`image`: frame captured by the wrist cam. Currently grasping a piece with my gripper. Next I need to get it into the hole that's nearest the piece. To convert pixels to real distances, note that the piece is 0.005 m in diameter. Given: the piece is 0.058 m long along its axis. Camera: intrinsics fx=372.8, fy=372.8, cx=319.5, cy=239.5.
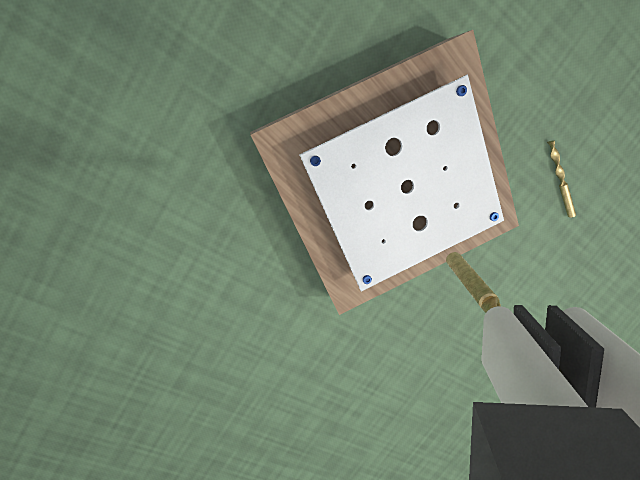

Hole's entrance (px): (369, 205)
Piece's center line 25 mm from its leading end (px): (487, 300)
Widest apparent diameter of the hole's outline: 10 px
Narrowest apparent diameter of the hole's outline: 9 px
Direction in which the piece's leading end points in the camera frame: [-0.03, -0.39, 0.92]
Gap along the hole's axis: 73.9 mm
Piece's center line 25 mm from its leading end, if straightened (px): (503, 293)
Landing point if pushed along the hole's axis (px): (376, 205)
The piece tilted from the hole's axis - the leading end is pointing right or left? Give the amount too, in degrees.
Right, 9°
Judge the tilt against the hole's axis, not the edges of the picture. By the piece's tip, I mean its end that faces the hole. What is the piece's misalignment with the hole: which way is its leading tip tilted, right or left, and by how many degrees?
Right, 9 degrees
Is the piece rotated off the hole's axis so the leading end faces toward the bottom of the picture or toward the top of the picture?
Up
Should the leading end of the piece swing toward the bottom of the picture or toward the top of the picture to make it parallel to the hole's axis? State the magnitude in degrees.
Down, 4°
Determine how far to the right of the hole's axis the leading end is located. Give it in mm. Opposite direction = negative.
4.0
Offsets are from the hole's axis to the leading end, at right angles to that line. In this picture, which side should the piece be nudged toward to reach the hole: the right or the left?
It should be nudged toward the left.
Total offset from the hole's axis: 4.0 mm
